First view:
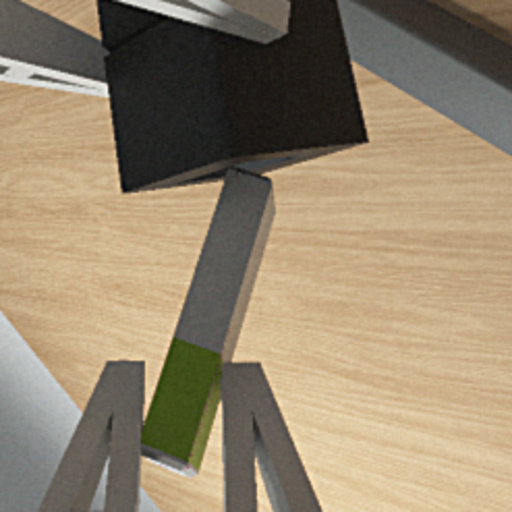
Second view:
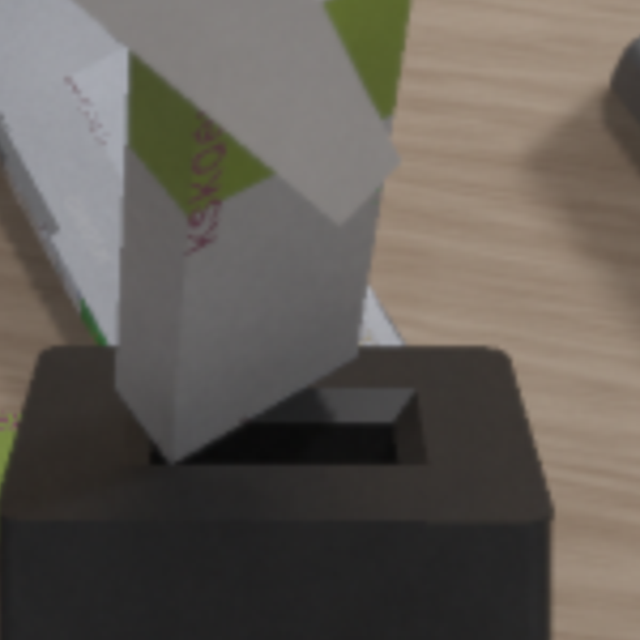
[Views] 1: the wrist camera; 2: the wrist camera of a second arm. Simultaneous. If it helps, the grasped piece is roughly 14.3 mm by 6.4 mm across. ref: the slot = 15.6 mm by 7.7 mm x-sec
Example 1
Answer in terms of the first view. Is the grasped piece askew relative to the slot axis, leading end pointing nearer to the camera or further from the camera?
Further
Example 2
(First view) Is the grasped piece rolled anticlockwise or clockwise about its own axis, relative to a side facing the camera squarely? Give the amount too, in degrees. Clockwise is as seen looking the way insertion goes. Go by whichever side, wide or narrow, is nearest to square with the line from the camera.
Anticlockwise, 8 deg
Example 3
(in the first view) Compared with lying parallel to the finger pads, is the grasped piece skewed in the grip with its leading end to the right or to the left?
Right
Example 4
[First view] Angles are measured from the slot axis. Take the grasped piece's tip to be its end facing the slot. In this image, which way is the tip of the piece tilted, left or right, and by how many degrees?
Right, 28 degrees
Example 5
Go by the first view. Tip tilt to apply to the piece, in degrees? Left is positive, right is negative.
+28°
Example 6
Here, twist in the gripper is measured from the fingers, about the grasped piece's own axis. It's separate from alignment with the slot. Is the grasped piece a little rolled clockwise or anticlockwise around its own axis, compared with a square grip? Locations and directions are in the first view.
Anticlockwise
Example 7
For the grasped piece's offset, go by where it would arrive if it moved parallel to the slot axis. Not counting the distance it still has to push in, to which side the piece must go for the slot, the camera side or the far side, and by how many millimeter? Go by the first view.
To the far side, 1.8 mm.
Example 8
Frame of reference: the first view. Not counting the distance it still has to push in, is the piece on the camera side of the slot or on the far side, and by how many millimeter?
On the camera side, 1.8 mm.
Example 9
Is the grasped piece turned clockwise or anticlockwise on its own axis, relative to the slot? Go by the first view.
Anticlockwise
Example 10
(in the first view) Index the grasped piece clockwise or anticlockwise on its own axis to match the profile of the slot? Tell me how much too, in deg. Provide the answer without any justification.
Clockwise, 37 deg
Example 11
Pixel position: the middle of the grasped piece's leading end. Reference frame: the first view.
(254, 186)
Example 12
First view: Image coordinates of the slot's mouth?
(240, 169)
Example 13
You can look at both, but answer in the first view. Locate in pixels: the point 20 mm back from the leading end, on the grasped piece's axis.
(209, 330)
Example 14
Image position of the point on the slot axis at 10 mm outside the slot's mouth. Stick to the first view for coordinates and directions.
(253, 241)
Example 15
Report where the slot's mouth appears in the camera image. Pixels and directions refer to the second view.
(273, 424)
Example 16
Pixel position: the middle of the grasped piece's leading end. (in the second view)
(236, 378)
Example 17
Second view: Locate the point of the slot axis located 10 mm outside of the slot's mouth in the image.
(273, 270)
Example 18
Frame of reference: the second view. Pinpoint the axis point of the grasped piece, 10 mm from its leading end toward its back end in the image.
(246, 277)
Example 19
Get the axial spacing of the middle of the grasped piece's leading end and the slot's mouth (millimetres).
2.8 mm
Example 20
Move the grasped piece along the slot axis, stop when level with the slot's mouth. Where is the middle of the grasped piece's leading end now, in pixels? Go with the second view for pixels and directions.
(236, 422)
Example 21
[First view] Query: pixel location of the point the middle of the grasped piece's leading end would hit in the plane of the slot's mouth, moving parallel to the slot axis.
(250, 166)
